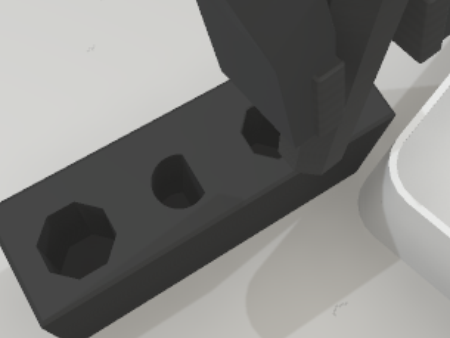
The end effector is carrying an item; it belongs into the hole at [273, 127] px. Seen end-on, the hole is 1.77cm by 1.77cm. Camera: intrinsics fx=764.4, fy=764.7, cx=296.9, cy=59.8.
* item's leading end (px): (311, 143)
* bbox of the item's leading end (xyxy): [278, 112, 343, 175]
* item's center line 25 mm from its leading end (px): (318, 113)
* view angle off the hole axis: 20°
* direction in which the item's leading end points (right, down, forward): [-0.05, 0.38, 0.92]
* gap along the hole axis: 22.8 mm
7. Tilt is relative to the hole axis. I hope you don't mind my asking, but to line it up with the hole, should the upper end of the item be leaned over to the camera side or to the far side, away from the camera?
Far side
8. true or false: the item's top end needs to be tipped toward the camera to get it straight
false
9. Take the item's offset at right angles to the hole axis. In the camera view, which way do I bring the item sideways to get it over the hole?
To the left
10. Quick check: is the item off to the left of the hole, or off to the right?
It's off to the right.
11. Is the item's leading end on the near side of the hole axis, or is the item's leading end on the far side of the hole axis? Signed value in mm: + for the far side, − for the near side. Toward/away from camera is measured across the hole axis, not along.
-8.7
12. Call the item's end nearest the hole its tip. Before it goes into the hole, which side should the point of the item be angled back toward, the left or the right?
It should be angled back toward the left.
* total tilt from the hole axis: 5°
